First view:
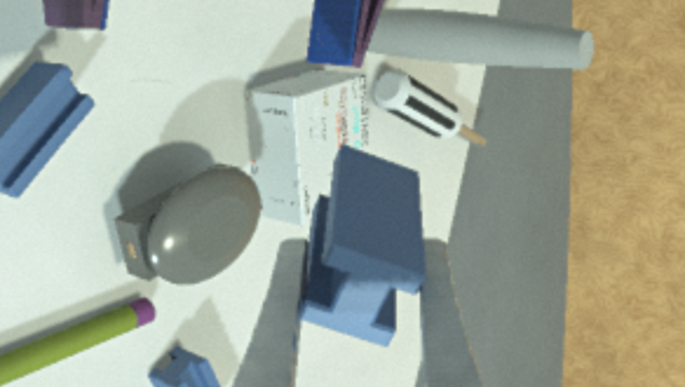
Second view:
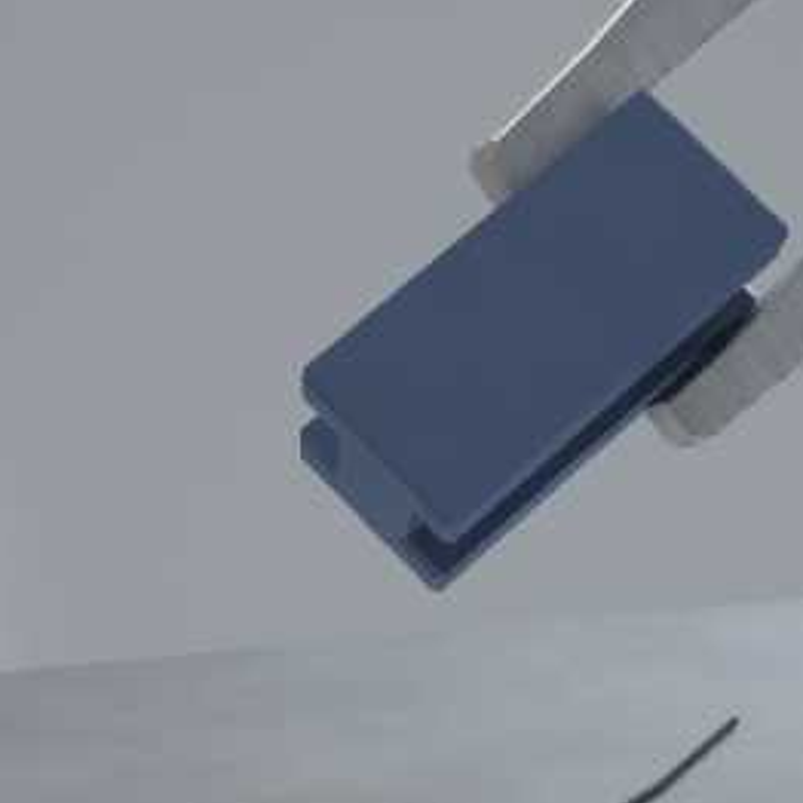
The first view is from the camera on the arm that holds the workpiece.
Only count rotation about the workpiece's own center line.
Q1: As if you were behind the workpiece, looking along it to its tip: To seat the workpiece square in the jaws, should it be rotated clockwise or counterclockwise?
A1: Counterclockwise

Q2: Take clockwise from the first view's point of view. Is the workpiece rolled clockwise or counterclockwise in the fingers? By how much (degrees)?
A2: Clockwise, 22.8 degrees

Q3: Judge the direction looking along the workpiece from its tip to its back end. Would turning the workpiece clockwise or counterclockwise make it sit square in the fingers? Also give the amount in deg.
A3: Clockwise, 22.8 degrees
